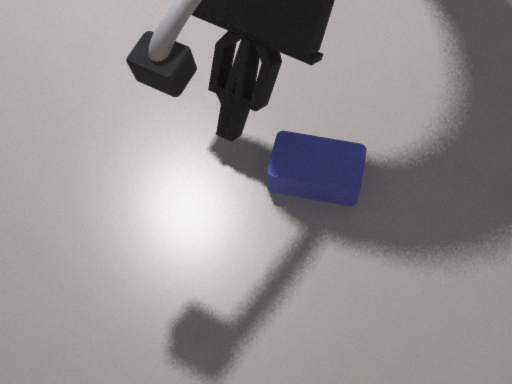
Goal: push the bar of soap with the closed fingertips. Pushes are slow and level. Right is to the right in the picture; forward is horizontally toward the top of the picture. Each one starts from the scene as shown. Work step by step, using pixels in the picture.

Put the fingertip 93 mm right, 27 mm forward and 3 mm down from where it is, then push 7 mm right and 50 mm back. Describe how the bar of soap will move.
Center of mass: (316, 167)
Path: (331, 114) to (343, 157)
Looking along the push, its line passes 24 mm left of the center of mass.
Pushing on the left turns it clockwise.
Answer: It slides, and turns clockwise by about 25° (seen from above).

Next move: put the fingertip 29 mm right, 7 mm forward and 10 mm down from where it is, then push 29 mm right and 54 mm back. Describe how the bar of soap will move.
Center of mass: (316, 167)
Path: (261, 136) to (295, 185)
Looking along the push, its line passes 24 mm right of the center of mass.
Pushing on the right turns it counterclockwise.
Answer: It slides, and turns counterclockwise by about 25° (seen from above).

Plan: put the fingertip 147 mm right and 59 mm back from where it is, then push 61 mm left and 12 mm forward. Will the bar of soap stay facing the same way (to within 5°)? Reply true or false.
Center of mass: (316, 167)
Path: (403, 189) to (328, 177)
Looking along the push, its line passes 14 mm left of the center of mass.
Pushing on the left turns it clockwise.
Answer: false

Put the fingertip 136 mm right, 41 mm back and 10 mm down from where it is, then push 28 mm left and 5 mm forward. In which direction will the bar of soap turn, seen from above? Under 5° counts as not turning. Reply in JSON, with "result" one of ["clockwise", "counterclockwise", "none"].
Center of mass: (316, 167)
Path: (386, 179) to (352, 175)
The line of the push goes through the center of mass.
That leaves almost no lever to turn it.
Answer: {"result": "none"}

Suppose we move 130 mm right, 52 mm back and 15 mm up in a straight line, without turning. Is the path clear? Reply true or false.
Path of the gripper's tip: (228, 134) to (385, 172)
Height above the table: 18 mm to 33 mm
After 31 mm, a finger hits the bar of soap at (276, 137).
Answer: false

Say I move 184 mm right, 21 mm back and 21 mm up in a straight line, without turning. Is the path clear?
Path of the gripper's tip: (228, 134) to (447, 138)
Height above the table: 18 mm to 39 mm
After 33 mm, a finger hits the bar of soap at (277, 133).
Answer: No.
